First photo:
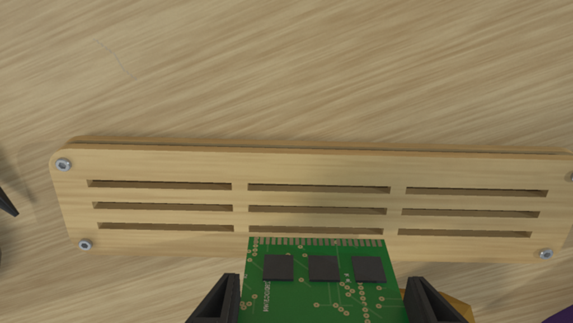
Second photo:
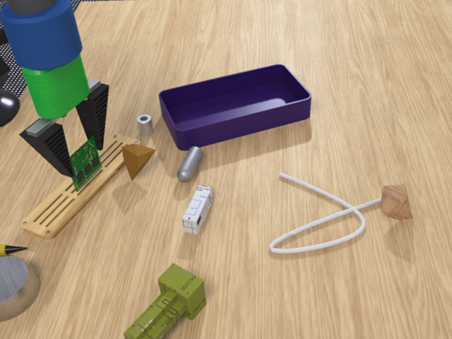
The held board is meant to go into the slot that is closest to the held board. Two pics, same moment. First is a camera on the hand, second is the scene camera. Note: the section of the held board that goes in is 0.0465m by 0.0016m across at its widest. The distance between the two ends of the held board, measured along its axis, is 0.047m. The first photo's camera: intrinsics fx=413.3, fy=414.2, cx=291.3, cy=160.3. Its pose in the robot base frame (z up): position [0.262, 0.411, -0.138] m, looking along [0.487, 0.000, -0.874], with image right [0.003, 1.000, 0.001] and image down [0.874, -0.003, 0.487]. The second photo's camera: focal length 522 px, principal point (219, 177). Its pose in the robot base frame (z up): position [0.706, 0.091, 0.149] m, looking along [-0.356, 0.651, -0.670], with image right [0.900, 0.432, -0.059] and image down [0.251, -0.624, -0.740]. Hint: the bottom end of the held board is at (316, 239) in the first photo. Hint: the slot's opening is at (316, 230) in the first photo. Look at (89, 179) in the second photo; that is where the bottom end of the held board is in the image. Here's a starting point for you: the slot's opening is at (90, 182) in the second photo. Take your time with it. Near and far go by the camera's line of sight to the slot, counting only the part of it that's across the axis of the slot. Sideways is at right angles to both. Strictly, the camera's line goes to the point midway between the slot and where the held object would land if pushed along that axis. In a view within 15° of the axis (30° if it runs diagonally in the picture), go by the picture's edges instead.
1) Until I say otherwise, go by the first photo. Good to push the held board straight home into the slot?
Yes. It's lined up and straight, so guide it straight in.
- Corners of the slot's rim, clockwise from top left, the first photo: (248, 225), (384, 228), (382, 234), (248, 232)
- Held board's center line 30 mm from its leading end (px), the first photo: (322, 309)
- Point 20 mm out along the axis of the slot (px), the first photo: (319, 270)
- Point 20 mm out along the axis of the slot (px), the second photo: (86, 169)
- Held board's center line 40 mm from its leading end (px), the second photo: (81, 152)
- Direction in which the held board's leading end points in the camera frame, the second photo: [0.06, 0.74, 0.67]
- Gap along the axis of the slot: 5 mm
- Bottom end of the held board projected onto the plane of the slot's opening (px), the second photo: (90, 182)
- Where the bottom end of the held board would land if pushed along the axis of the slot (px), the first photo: (315, 230)
